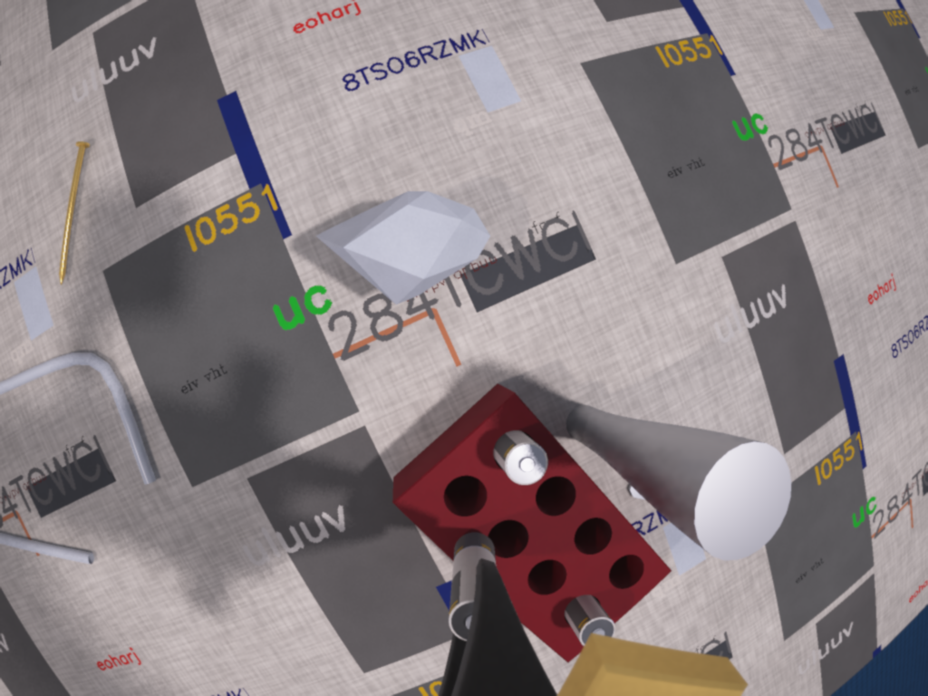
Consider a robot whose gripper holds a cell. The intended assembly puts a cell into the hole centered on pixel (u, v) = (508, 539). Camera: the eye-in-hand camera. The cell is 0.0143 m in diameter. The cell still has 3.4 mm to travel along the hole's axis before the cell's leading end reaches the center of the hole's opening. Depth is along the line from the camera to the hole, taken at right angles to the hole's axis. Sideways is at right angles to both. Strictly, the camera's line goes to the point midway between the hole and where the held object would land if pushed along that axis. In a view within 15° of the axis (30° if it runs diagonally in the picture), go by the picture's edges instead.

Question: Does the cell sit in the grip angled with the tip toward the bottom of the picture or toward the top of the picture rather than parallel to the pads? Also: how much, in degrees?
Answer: 0°
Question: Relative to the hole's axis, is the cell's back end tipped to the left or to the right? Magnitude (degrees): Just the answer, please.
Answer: left, 7°
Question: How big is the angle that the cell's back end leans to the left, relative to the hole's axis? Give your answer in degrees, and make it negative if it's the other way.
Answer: 7
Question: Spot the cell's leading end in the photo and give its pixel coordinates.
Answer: [474, 550]
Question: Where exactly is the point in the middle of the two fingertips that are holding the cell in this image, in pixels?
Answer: [475, 588]
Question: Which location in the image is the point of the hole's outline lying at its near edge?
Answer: [500, 521]
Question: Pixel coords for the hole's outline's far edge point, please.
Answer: [515, 556]
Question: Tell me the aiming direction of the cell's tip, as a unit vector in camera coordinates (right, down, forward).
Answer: [0.02, -0.03, 1.00]
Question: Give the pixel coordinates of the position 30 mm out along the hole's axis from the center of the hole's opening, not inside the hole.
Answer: [526, 574]
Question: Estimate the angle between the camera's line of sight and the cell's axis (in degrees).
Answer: 24°
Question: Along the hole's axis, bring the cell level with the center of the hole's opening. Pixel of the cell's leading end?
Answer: [473, 546]
